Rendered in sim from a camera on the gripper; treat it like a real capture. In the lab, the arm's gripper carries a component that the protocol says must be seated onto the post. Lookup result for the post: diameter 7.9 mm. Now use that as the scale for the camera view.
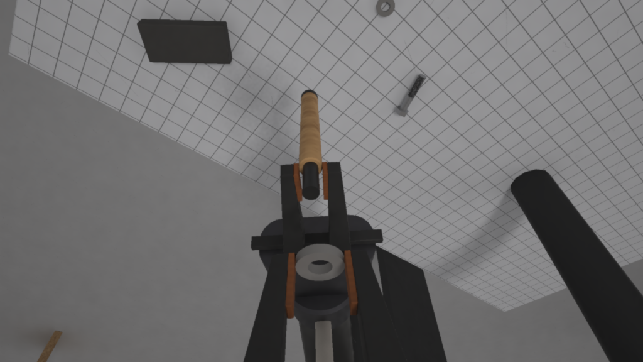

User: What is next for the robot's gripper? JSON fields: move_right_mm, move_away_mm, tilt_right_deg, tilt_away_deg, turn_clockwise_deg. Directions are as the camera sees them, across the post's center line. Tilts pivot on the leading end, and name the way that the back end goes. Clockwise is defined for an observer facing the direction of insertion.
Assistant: {"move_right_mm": -2.9, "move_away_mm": -15.7, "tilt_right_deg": 0, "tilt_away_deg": -7, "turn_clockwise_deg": 0}
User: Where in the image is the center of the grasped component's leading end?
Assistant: (319, 258)
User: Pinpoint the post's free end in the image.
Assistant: (311, 193)
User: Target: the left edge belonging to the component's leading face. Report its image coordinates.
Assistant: (295, 258)
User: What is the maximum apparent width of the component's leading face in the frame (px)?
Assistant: 48 px
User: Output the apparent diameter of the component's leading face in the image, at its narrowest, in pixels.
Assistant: 28 px
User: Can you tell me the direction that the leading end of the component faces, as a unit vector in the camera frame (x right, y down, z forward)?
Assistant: [-0.04, -0.67, 0.74]
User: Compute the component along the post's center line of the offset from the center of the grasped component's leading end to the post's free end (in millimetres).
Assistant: 23.4 mm
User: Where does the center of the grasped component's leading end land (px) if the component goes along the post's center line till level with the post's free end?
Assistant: (318, 219)
